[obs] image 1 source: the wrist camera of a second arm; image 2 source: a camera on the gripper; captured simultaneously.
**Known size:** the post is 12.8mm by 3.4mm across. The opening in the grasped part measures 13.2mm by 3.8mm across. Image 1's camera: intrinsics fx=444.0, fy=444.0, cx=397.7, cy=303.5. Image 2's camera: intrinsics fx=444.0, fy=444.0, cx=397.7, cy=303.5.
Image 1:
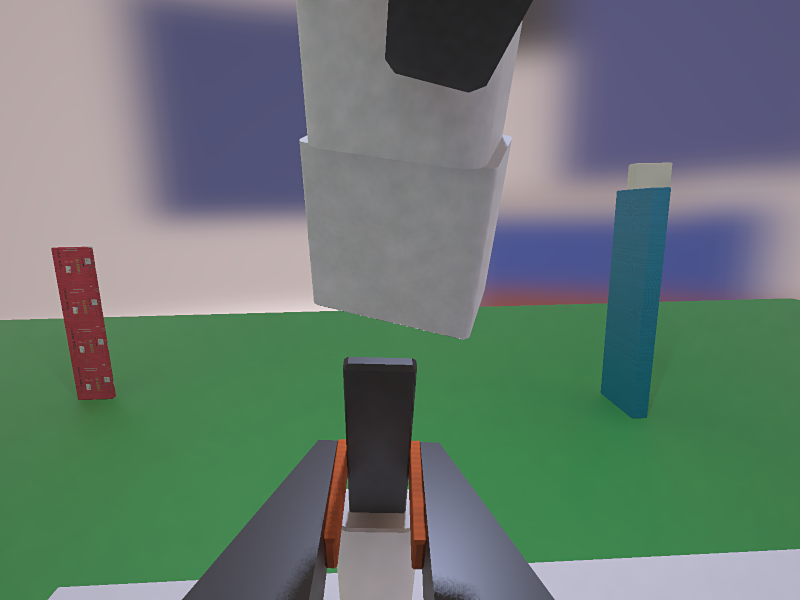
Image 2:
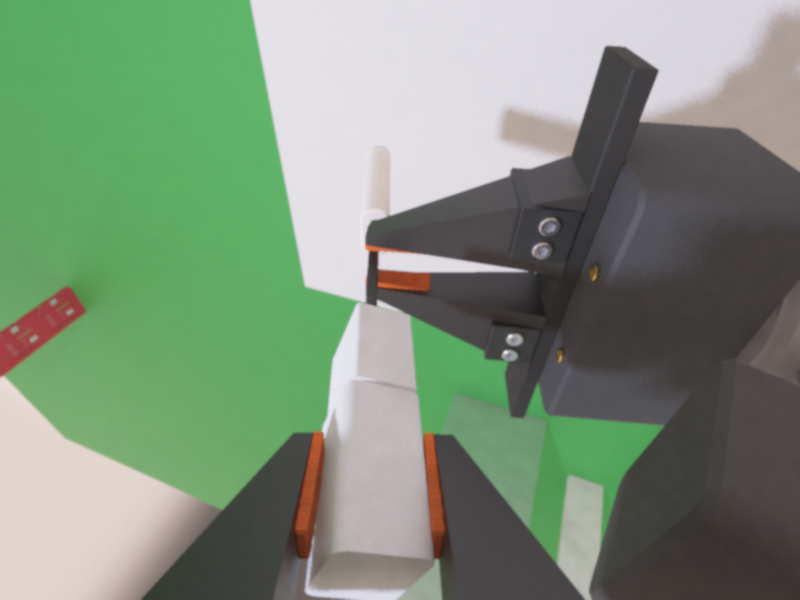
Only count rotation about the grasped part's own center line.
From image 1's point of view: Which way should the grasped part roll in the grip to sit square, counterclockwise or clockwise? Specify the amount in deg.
counterclockwise, 19°
